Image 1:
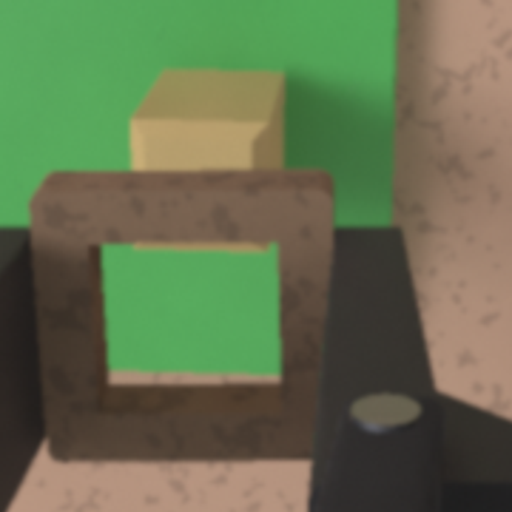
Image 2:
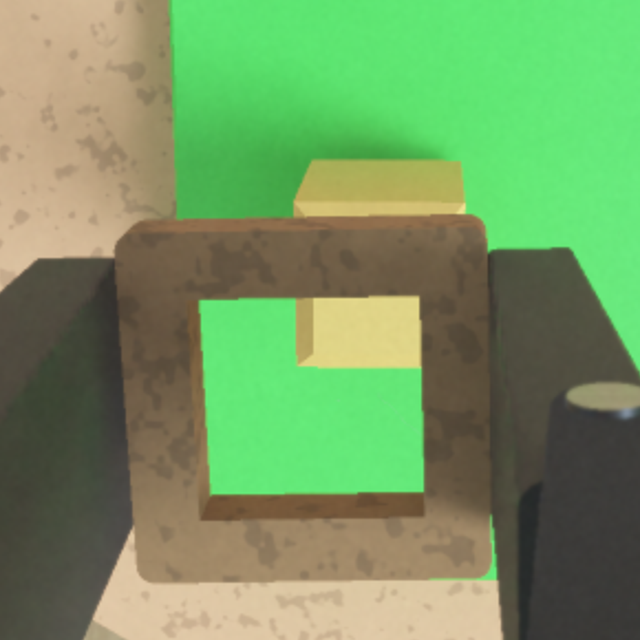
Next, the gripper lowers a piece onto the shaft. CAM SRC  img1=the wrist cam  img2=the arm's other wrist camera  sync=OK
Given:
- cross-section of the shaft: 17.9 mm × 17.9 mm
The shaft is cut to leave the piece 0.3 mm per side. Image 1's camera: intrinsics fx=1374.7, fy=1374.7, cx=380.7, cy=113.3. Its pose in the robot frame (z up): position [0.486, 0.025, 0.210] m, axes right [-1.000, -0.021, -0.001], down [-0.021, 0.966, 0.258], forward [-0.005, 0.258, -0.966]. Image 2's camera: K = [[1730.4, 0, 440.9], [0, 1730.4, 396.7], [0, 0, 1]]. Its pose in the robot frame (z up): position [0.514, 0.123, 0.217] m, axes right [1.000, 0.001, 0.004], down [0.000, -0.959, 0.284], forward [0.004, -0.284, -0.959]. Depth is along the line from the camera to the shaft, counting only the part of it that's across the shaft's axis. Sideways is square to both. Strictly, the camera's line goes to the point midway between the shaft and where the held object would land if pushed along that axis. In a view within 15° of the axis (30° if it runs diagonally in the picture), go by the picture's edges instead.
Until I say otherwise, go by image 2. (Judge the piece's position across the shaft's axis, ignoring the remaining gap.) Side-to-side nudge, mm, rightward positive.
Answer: 4 mm
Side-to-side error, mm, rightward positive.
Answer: -4 mm
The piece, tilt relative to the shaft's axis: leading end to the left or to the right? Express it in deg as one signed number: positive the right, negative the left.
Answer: 1
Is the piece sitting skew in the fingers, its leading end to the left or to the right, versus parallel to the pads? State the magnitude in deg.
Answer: 1° right
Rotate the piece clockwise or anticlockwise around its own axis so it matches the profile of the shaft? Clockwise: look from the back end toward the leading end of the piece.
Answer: clockwise
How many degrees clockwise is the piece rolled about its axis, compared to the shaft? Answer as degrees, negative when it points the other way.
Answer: -2
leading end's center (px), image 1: [194, 303]
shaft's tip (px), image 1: [198, 191]
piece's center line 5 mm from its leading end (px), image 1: [188, 323]
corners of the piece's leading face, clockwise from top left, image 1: [42, 169], [333, 168], [336, 428], [61, 430]
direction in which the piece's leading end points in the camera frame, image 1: [-0.01, -0.28, 0.96]
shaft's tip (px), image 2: [379, 290]
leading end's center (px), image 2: [314, 389]
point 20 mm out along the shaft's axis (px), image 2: [372, 338]
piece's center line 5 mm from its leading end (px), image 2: [309, 405]
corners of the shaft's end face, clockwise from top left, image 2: [311, 224], [446, 225], [444, 354], [313, 353]
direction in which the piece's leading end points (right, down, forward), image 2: [0.01, -0.27, 0.96]
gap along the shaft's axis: 37 mm
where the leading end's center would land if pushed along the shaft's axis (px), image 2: [337, 290]
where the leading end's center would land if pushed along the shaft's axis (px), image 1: [231, 191]
